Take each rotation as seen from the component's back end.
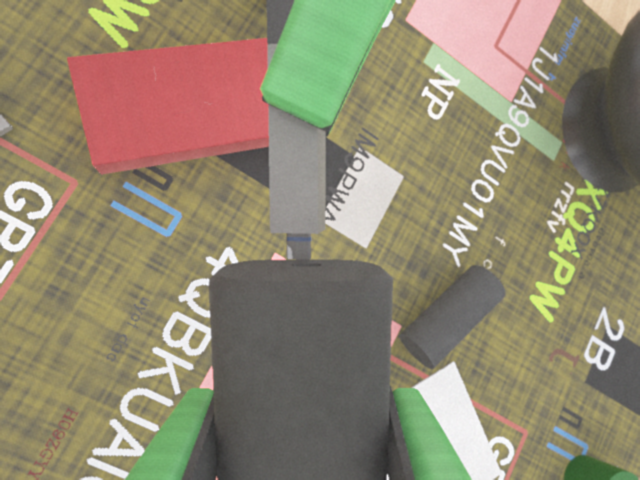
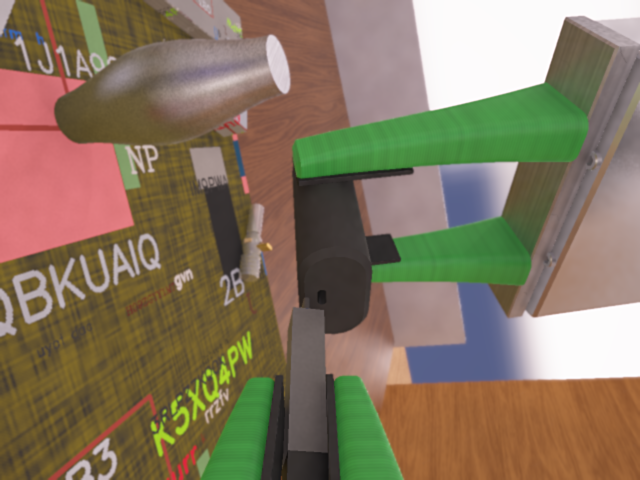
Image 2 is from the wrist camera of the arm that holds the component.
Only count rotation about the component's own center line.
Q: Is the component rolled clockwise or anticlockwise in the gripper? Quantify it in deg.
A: clockwise, 11 degrees
